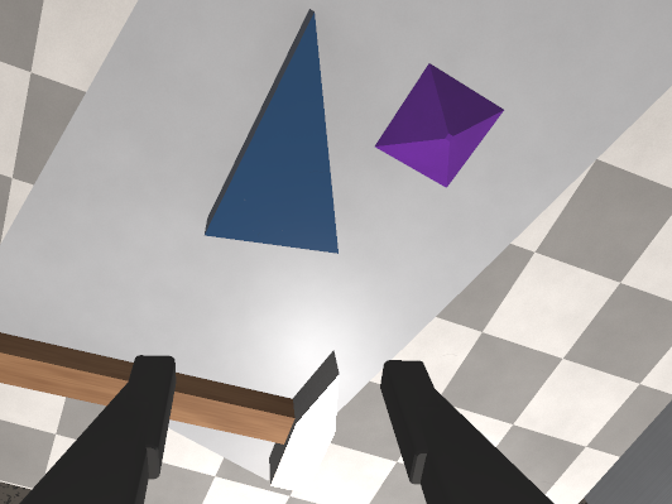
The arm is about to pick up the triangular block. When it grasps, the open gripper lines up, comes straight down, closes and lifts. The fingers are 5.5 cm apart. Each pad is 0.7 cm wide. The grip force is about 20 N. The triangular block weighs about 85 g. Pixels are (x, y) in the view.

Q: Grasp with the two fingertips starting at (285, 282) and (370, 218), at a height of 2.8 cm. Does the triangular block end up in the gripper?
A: No
